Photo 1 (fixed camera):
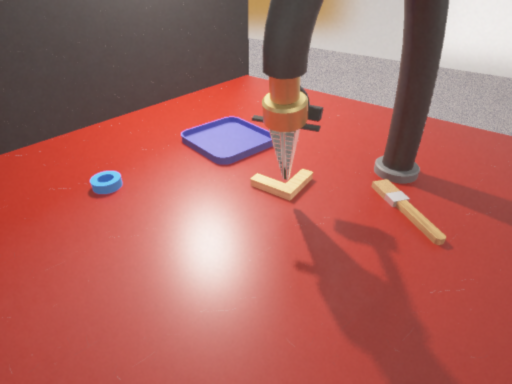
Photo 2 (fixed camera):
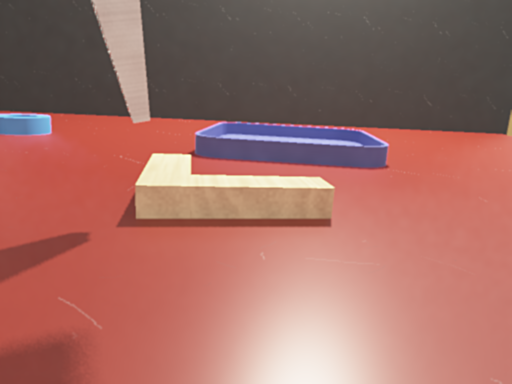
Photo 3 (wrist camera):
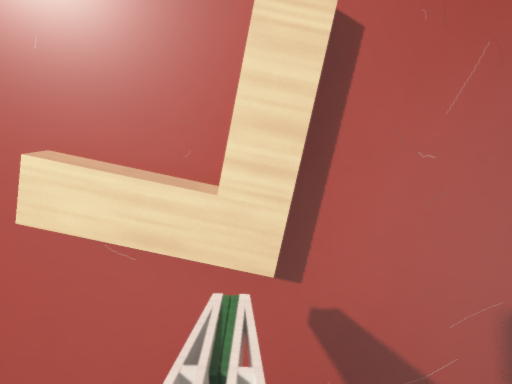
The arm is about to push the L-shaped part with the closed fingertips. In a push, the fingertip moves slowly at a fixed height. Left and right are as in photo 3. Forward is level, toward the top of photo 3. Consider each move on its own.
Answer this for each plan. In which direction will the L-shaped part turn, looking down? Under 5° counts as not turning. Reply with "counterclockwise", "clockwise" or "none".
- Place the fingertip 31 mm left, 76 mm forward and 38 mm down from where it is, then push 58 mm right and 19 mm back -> clockwise
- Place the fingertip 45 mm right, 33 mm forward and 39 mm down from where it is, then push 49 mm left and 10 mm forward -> counterclockwise
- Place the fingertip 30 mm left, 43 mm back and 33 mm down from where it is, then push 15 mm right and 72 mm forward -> none
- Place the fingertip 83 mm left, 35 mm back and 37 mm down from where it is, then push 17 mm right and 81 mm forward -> clockwise
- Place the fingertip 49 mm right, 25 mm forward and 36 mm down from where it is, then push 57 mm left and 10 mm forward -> none
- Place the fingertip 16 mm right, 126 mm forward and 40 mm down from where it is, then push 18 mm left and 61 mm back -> none
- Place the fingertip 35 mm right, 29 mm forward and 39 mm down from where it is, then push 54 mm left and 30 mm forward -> counterclockwise
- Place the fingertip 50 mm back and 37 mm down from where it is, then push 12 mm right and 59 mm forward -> counterclockwise
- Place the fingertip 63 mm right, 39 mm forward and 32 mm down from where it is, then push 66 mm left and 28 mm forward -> counterclockwise
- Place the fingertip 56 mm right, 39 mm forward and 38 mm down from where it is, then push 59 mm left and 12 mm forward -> counterclockwise
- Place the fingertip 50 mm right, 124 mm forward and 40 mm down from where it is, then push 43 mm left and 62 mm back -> none
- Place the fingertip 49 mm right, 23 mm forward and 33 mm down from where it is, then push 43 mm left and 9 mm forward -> none
